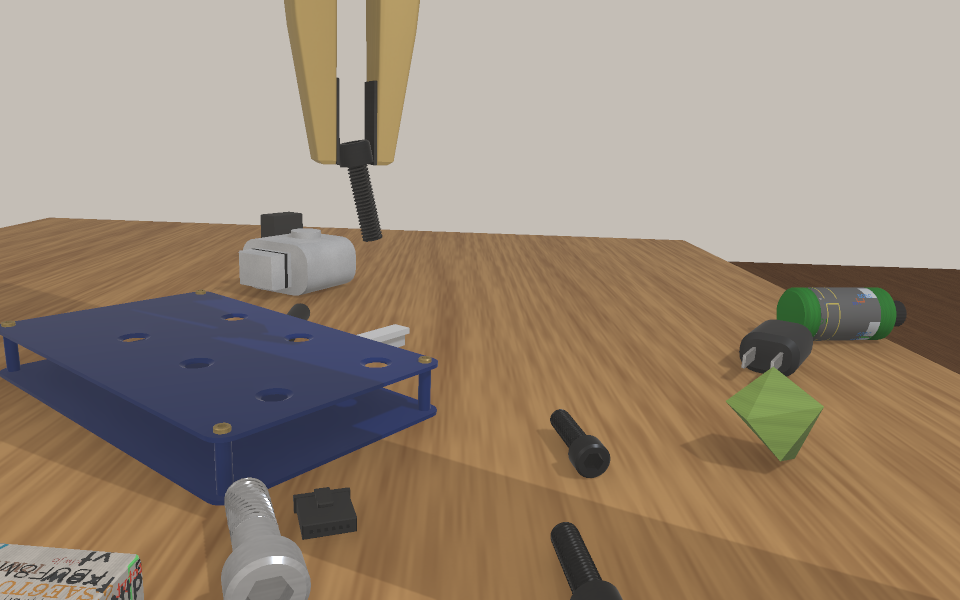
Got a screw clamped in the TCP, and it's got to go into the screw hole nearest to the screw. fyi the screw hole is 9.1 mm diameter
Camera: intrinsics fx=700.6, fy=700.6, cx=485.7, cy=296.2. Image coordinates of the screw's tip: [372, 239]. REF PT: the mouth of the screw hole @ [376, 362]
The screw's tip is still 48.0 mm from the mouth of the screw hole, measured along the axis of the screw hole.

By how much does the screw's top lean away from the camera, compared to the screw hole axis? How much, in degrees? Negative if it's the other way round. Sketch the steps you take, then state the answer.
If it were straight, the screw would be seen about 81° from end-on
It's seen about 78° from end-on
Its top leans 81 - 78 = 3° toward the camera, so its tip points away from the camera
Answer: -3

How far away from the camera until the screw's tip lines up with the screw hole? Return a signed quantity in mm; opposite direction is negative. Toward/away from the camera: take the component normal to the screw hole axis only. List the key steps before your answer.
Tip at [372, 239], screw hole at [376, 362]
Gap along the axis ≈ 48.0 mm
Pushed straight in, it lands at [372, 358]
Its miss has a component of 3.4 px away from the camera
Scale that way ≈ 0.81 px/mm
Offset = 3.4 / 0.81 = 4.2 mm
Answer: -4.2

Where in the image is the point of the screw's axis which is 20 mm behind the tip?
[361, 187]

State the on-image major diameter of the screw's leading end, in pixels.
20 px

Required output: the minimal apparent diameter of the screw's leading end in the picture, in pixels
4 px

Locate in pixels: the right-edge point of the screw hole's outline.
[387, 362]

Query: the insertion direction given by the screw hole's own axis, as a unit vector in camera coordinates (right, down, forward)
[-0.04, 0.97, 0.23]
